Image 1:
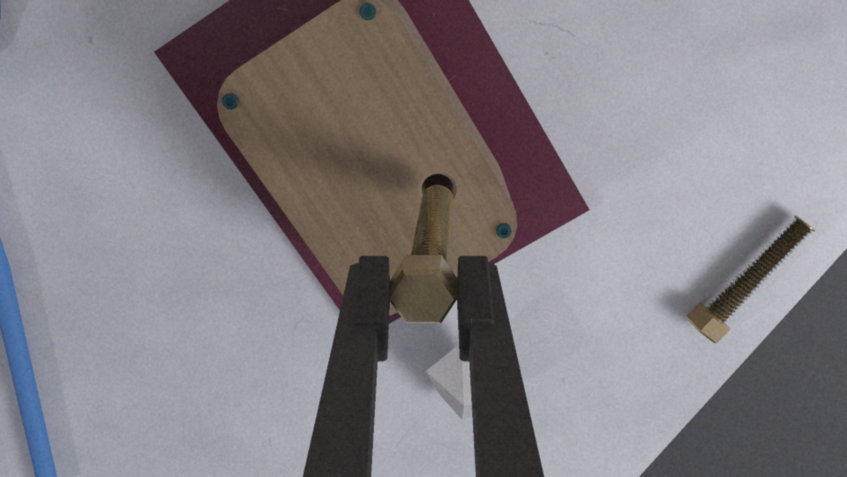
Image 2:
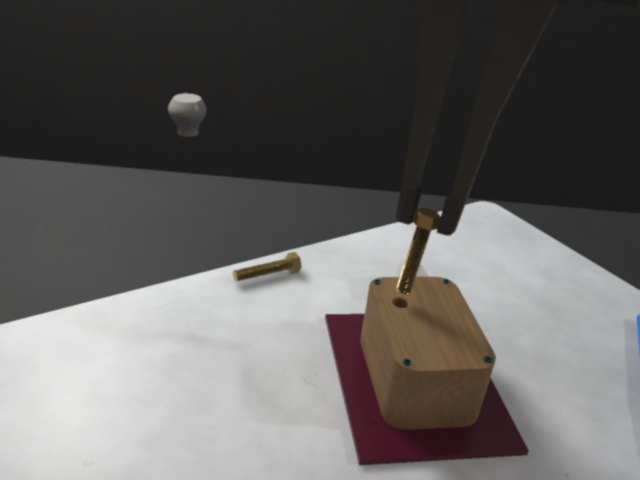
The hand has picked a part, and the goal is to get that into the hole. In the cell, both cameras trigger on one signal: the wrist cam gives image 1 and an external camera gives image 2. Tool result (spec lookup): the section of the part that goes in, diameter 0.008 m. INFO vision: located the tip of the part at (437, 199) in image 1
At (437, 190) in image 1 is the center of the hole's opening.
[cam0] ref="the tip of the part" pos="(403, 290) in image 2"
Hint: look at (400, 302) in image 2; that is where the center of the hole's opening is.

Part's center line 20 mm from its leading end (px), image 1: (431, 236)
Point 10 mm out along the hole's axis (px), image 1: (438, 201)
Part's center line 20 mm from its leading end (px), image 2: (414, 258)
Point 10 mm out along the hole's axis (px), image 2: (403, 287)
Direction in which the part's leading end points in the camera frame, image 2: [-0.22, 0.88, 0.42]
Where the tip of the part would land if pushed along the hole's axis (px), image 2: (401, 302)
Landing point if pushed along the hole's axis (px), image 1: (437, 190)
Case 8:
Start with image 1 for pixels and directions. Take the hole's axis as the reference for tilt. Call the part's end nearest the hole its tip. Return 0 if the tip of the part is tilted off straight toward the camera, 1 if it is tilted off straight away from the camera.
0
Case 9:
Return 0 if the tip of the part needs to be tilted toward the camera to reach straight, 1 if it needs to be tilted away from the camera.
1
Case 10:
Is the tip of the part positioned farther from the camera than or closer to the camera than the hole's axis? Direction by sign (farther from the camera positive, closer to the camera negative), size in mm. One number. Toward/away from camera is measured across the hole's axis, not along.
0
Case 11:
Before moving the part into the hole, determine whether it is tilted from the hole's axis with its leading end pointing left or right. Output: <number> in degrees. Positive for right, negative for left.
5
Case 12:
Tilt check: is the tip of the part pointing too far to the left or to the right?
right
